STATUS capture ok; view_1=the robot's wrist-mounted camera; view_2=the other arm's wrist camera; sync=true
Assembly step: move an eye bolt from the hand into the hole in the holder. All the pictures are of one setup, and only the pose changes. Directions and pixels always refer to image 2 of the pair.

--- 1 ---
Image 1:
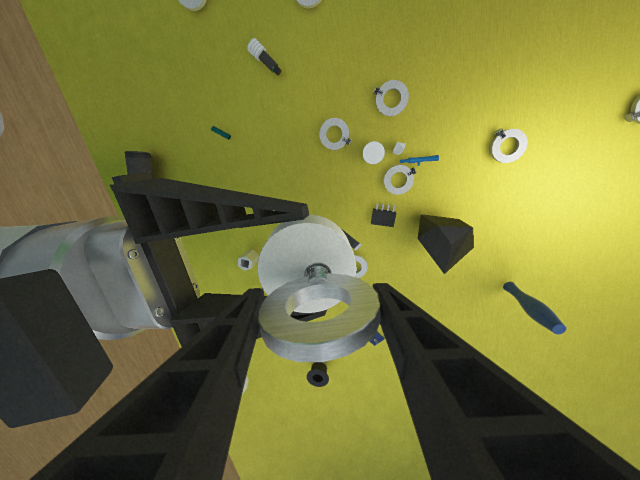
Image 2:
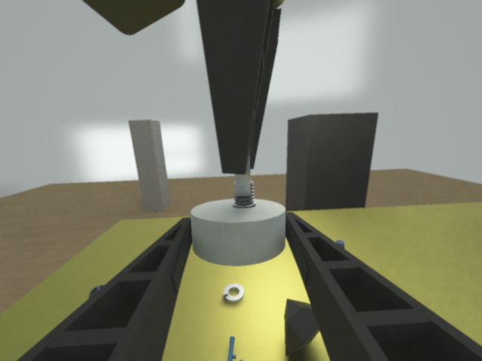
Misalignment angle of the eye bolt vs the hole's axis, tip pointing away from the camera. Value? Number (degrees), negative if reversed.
0

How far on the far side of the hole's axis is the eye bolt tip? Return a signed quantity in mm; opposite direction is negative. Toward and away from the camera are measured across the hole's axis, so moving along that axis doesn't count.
0
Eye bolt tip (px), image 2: (244, 205)
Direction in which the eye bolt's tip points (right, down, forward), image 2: [0.02, 0.99, 0.10]
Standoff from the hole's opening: 0 mm

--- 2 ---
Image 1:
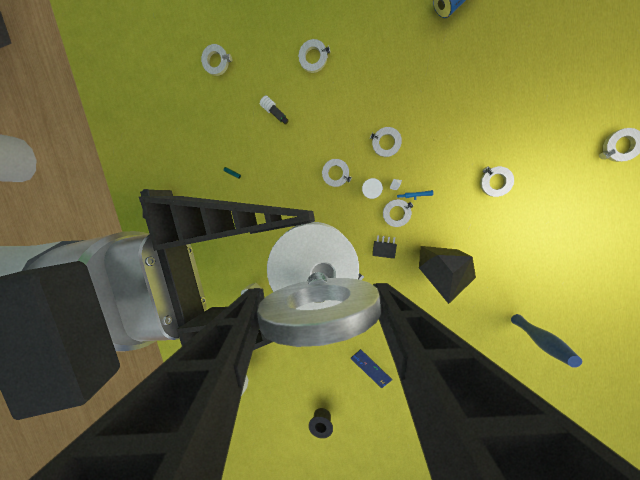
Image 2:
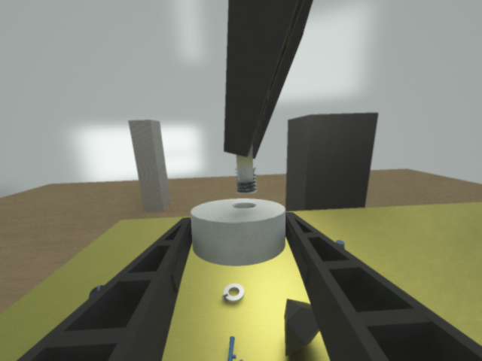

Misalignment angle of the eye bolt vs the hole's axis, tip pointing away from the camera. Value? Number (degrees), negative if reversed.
0

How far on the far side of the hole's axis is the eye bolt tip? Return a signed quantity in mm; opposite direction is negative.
-3
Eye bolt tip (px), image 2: (246, 192)
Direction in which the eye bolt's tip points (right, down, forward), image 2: [0.04, 0.99, 0.10]
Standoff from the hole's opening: 7 mm

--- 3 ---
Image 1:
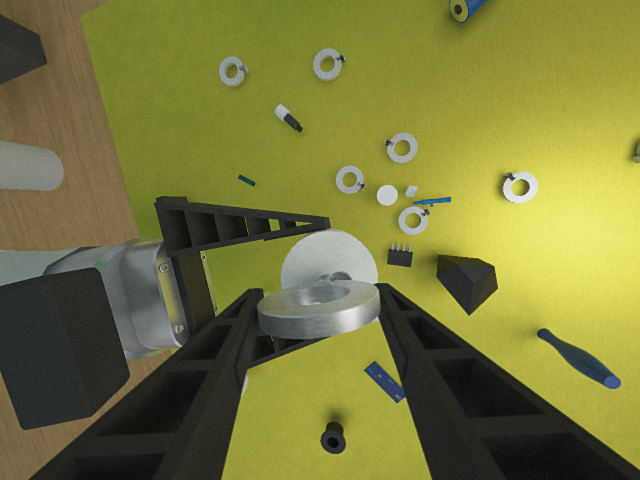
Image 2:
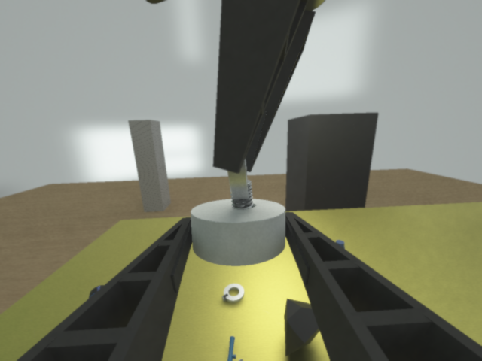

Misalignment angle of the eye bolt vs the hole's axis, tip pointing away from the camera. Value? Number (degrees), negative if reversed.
7

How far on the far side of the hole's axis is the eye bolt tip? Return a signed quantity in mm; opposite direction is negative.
-5
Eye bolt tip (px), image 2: (242, 206)
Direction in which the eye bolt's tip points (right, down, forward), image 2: [0.09, 0.97, 0.22]
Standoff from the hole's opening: 1 mm

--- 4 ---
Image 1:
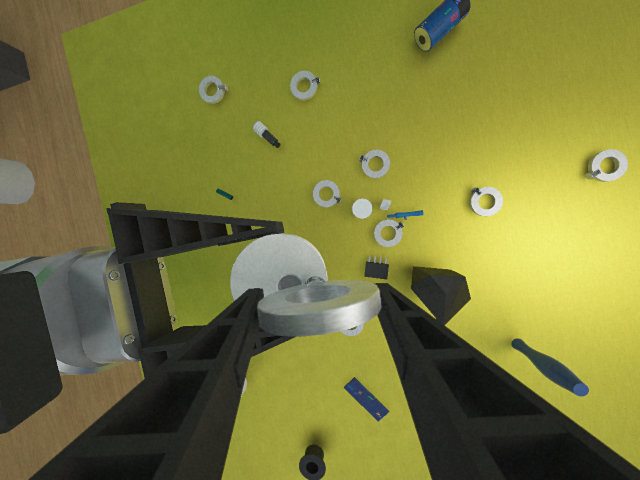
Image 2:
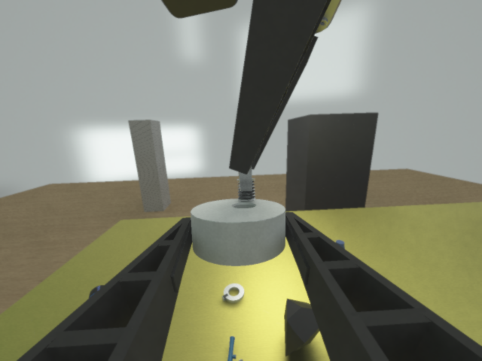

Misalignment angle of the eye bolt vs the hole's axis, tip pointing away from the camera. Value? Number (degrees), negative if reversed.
-3

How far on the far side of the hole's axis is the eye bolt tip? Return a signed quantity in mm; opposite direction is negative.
11
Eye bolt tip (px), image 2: (246, 199)
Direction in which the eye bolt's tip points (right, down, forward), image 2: [0.05, 1.00, 0.04]
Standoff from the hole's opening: 0 mm

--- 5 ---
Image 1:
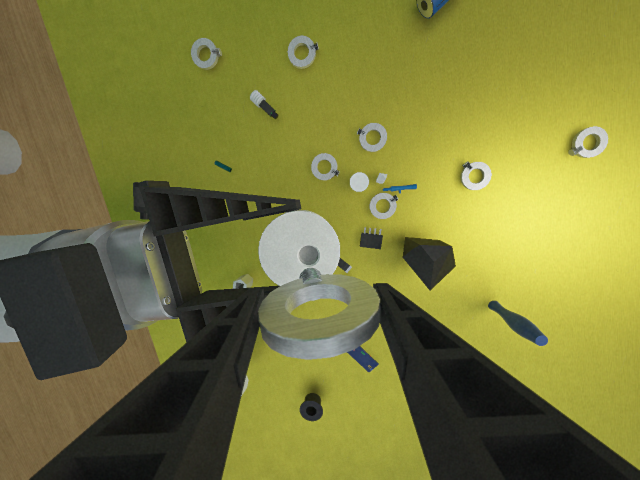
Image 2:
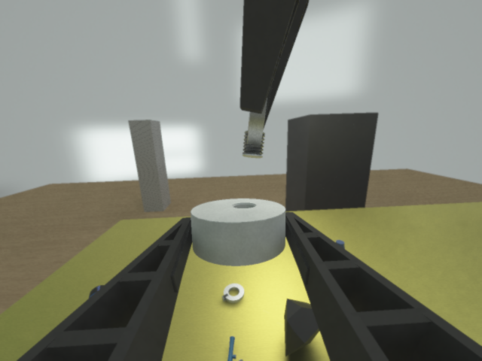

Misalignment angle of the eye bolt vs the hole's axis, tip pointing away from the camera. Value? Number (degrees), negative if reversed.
-5

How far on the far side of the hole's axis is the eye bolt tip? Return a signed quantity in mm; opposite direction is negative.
0
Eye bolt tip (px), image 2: (252, 156)
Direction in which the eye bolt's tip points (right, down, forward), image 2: [-0.10, 1.00, 0.01]
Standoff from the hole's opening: 23 mm

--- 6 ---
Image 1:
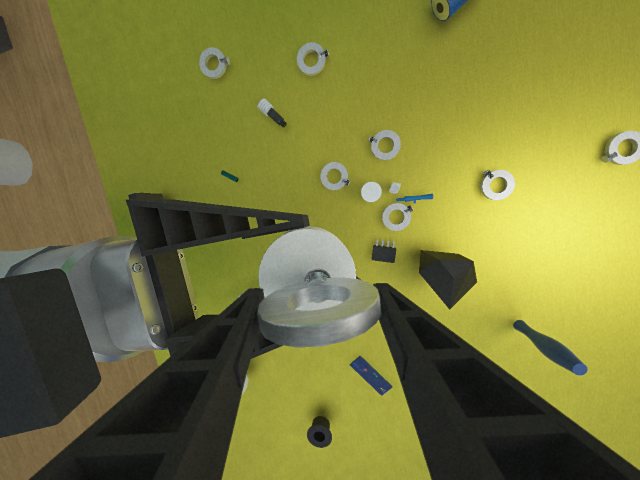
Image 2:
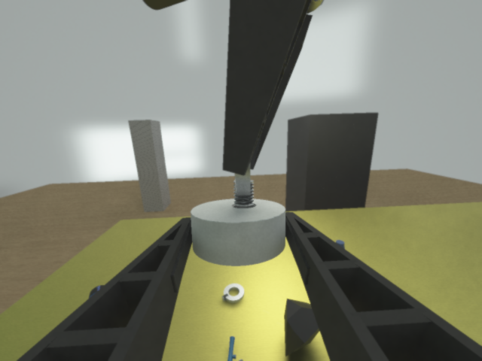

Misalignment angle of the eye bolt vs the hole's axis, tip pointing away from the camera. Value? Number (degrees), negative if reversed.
0

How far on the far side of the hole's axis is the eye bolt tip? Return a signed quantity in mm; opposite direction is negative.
0
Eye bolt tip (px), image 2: (243, 204)
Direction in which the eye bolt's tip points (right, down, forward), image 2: [0.02, 1.00, 0.10]
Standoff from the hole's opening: 1 mm
